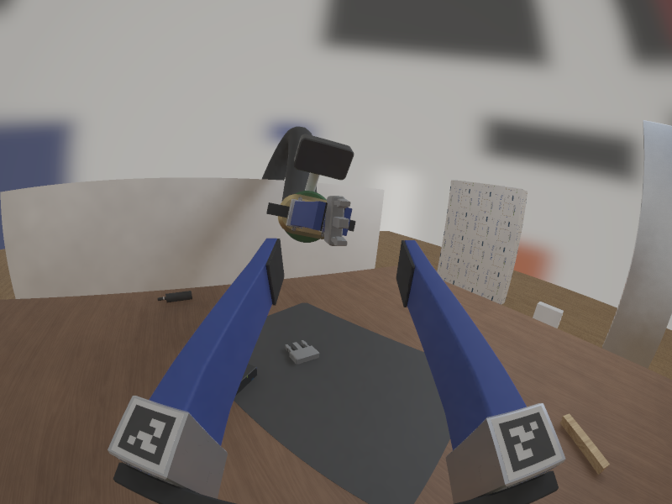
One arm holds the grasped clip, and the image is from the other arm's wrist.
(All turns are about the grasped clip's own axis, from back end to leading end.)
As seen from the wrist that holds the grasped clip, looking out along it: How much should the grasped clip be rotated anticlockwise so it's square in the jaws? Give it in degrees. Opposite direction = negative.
8
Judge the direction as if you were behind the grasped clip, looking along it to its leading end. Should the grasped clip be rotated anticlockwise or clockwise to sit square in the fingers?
Anticlockwise
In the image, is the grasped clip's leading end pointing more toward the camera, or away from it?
Toward
